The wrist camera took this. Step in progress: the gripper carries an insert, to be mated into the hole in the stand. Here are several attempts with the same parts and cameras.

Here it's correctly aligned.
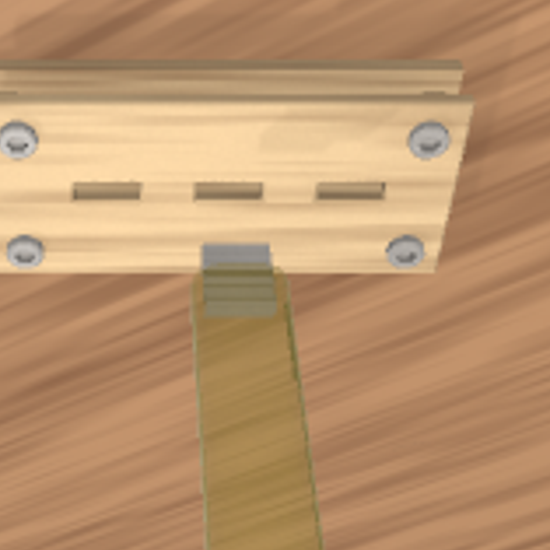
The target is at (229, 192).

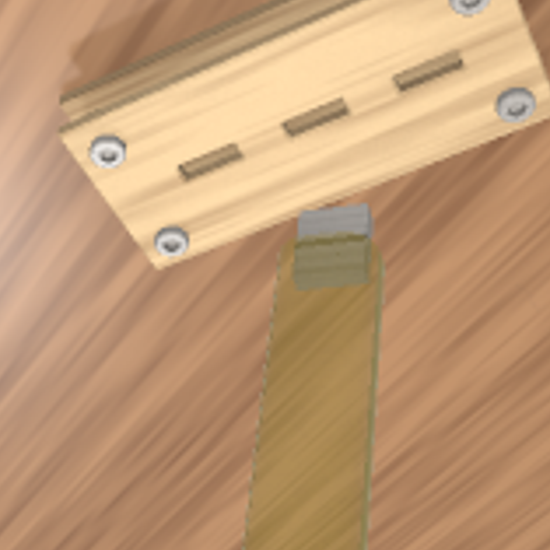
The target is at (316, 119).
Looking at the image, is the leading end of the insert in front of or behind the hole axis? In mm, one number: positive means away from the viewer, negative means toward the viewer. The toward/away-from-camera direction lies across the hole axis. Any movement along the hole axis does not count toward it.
-4.4
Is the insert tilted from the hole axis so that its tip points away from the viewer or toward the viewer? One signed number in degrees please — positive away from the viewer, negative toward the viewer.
-4.2
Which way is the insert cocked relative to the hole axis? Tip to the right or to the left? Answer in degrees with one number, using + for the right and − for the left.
+11.6
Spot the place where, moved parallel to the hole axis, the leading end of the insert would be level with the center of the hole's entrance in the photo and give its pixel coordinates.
(313, 95)
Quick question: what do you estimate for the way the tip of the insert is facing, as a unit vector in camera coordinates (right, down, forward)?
[0.18, -0.75, 0.64]

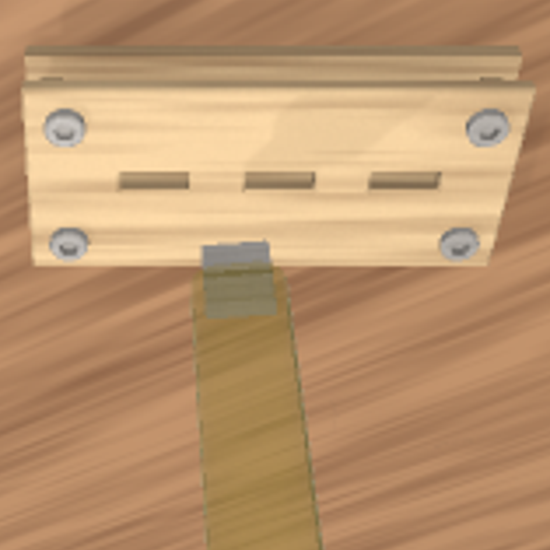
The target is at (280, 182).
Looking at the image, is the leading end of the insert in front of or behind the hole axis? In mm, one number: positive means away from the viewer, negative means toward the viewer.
+2.9
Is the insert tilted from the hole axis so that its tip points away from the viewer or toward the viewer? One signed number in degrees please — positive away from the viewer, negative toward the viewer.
0.0
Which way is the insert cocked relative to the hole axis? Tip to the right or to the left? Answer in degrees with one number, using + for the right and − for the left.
0.0
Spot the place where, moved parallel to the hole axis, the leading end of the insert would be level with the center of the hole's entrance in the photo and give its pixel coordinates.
(230, 205)
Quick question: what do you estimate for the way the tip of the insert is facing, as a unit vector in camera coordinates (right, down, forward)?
[0.00, -0.68, 0.73]

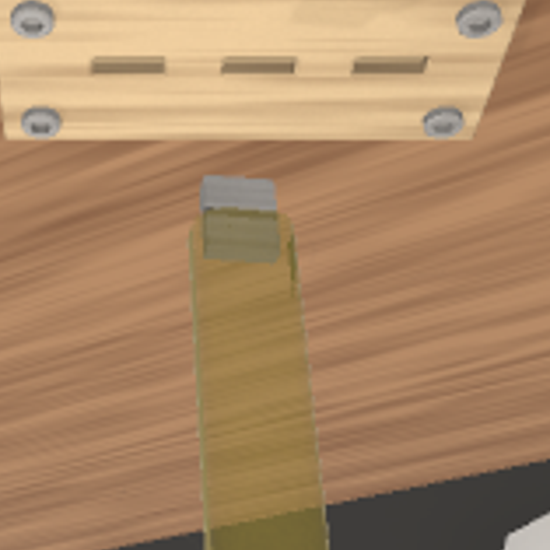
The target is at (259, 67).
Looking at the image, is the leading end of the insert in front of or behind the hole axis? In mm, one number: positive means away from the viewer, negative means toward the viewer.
+2.4
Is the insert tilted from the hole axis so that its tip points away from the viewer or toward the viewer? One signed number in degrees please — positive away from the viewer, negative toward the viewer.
+3.3
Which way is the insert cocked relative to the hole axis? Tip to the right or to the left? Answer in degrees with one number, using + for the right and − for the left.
-1.0
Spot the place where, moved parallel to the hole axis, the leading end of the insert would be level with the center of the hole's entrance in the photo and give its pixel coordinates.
(230, 81)
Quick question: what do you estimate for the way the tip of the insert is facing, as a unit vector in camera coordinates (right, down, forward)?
[-0.01, -0.81, 0.59]

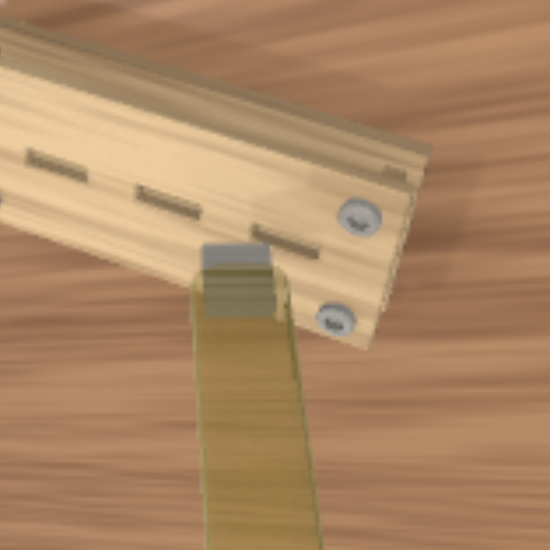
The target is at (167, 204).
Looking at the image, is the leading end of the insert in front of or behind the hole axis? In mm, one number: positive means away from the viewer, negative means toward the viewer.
-3.7
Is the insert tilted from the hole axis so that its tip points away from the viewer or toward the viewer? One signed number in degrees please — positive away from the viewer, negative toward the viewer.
+12.0
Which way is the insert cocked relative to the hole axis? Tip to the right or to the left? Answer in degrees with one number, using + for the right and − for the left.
-21.4
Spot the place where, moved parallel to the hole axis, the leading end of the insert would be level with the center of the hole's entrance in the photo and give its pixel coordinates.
(246, 227)
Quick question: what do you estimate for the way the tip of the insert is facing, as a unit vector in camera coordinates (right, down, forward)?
[0.00, -0.68, 0.73]

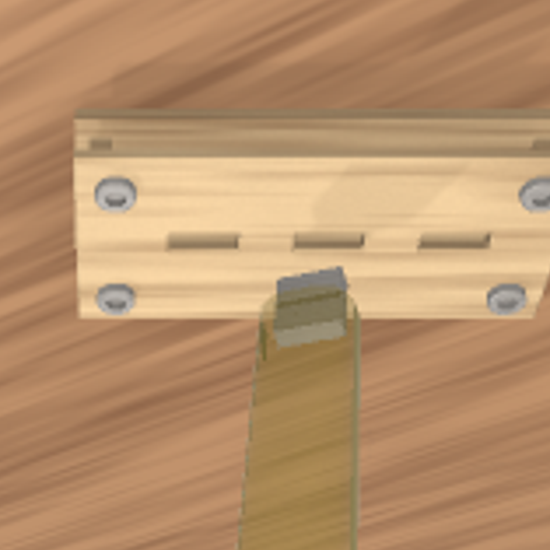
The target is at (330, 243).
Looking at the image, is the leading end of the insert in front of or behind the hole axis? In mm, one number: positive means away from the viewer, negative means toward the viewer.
+2.3
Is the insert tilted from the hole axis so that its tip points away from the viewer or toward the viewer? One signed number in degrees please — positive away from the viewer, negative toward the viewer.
+9.4
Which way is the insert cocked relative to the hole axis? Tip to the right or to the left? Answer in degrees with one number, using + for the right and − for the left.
+7.0
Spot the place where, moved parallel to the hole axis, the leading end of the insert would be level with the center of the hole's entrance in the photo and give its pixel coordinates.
(309, 257)
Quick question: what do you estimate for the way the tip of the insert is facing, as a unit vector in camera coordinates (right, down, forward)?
[0.15, -0.62, 0.77]

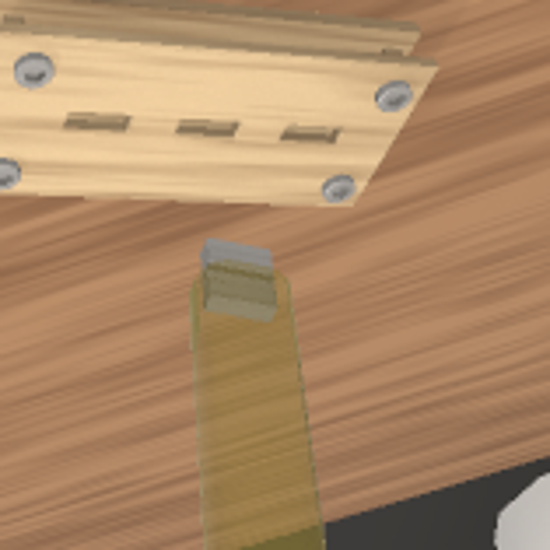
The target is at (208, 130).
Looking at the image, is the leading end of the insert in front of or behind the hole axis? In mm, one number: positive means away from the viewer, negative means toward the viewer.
-4.0
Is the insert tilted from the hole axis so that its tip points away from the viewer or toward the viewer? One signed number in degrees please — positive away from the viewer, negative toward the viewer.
+11.9
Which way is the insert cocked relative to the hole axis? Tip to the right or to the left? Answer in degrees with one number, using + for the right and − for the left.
+8.1
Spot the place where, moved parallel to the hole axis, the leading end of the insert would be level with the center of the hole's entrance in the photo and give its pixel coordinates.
(192, 116)
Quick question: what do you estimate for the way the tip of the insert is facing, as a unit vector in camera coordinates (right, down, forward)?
[0.00, -0.68, 0.73]

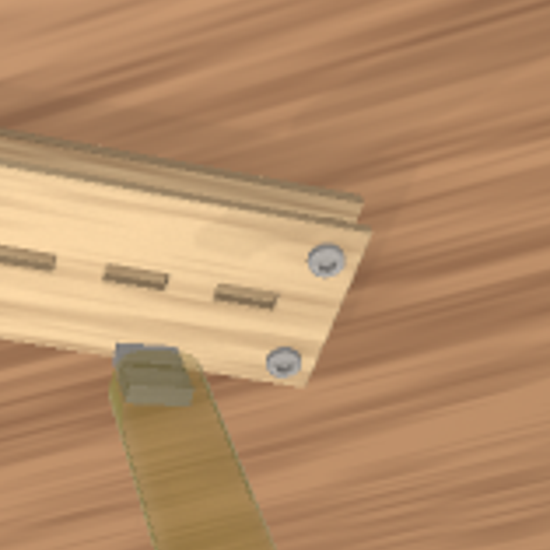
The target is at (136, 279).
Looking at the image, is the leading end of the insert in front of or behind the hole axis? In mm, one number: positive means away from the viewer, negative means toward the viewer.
+2.0
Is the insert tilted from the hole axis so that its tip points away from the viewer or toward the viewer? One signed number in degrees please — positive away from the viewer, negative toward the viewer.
+9.1
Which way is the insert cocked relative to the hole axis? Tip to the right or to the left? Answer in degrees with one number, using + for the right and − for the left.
-9.4
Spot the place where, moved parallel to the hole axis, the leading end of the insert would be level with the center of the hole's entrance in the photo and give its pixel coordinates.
(141, 289)
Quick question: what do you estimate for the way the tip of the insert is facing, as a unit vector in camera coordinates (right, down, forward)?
[-0.17, -0.46, 0.87]
